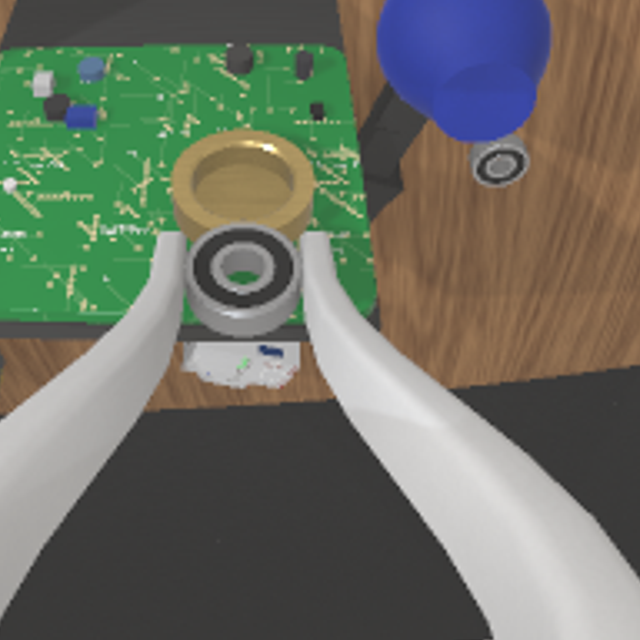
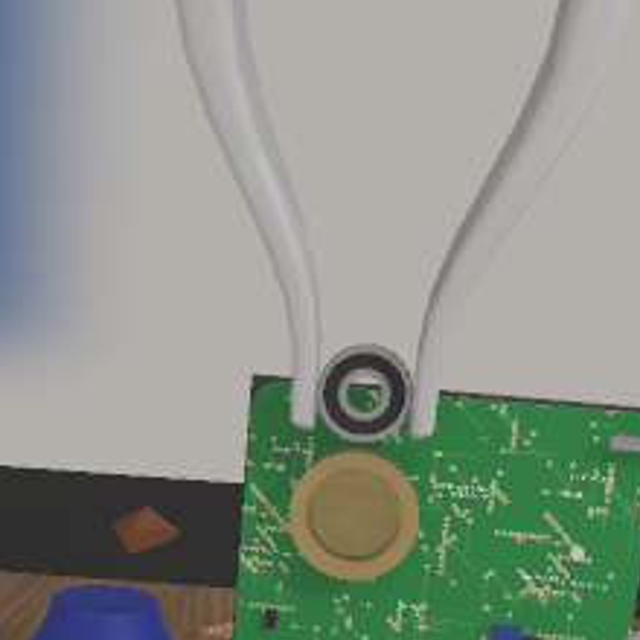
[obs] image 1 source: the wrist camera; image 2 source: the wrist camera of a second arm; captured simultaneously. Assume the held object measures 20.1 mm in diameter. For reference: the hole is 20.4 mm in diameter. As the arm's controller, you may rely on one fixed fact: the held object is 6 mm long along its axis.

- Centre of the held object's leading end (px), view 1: [243, 288]
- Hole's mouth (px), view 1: [242, 178]
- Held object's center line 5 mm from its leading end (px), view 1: [243, 270]
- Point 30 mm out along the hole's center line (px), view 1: [242, 58]
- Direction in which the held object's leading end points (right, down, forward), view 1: [0.00, 0.69, 0.73]
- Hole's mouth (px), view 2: [353, 517]
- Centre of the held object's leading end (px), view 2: [365, 391]
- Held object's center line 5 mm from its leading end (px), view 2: [364, 393]
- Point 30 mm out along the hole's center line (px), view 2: [347, 546]
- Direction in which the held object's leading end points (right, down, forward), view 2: [0.14, -0.22, 0.97]
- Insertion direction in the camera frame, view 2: [0.14, -0.22, 0.97]
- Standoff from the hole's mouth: 1.3 mm
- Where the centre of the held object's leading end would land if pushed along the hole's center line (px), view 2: [365, 391]
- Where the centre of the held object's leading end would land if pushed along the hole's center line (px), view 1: [243, 292]
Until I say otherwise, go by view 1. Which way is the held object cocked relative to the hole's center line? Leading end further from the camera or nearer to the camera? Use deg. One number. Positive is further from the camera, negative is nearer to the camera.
0
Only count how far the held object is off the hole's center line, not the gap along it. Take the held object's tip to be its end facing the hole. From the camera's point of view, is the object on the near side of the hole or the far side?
The near side.
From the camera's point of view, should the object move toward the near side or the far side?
Toward the far side.
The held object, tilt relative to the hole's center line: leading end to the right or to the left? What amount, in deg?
0 degrees
